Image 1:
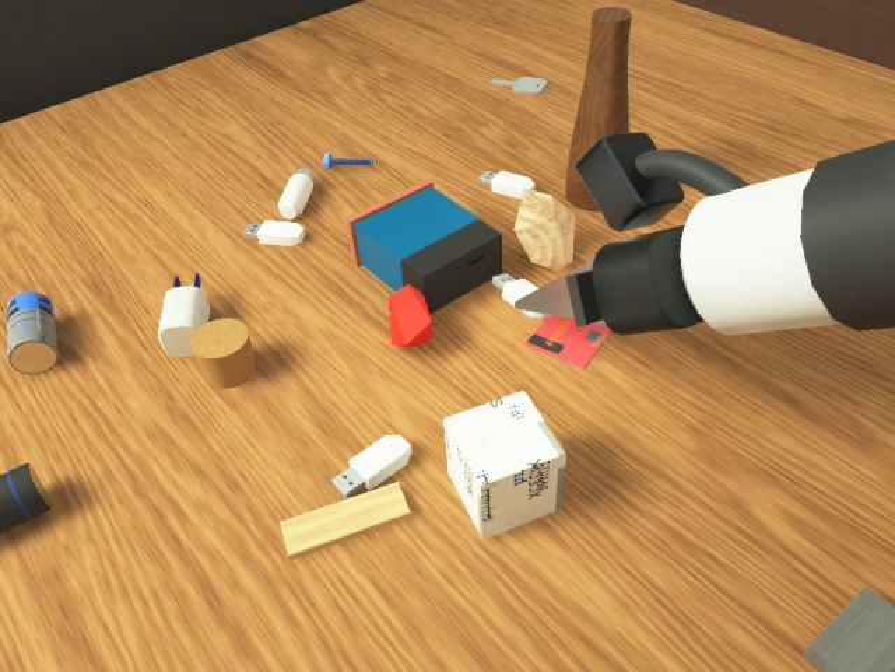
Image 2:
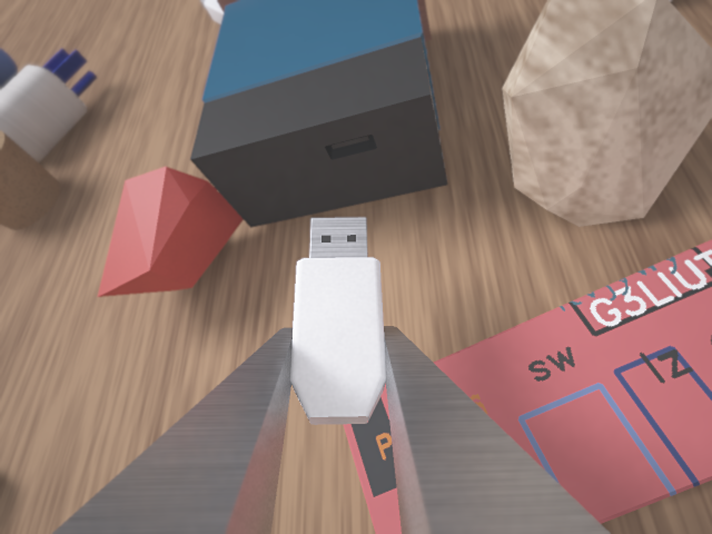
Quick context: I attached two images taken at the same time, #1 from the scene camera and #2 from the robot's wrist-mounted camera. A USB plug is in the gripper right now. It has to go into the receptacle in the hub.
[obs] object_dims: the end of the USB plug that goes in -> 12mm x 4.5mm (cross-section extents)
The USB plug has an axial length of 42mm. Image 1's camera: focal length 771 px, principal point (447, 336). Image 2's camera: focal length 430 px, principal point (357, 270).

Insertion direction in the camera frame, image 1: [-0.63, -0.51, 0.59]
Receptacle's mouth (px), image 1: (476, 260)
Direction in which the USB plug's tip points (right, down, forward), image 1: [-0.63, -0.51, 0.59]
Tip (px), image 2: (339, 223)
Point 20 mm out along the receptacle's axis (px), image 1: (497, 275)
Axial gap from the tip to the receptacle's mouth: 24.3 mm
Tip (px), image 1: (499, 278)
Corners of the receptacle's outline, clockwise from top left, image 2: (324, 146), (372, 134), (377, 148), (331, 160)
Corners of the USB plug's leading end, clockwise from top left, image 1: (492, 276), (507, 273), (505, 279), (491, 283)
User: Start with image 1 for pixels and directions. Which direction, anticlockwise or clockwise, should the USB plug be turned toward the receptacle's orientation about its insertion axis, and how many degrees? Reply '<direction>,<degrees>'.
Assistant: anticlockwise,18
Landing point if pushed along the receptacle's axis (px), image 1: (472, 259)
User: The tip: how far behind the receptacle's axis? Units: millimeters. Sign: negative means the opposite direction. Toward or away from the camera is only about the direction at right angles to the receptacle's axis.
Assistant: -2.9
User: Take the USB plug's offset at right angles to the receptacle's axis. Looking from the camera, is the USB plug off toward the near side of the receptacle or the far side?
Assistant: Near side
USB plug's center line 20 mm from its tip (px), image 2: (339, 305)
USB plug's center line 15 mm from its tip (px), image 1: (516, 290)
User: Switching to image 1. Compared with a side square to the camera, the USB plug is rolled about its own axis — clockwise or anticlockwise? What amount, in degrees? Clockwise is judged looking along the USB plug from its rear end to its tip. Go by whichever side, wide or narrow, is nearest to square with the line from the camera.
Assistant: Can't tell exactly from this view: probably between 14 degrees anticlockwise and 42 degrees anticlockwise. A closer look or another angle would help.
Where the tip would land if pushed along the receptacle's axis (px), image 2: (339, 145)
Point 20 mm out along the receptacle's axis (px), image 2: (352, 210)
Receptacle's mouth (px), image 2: (351, 147)
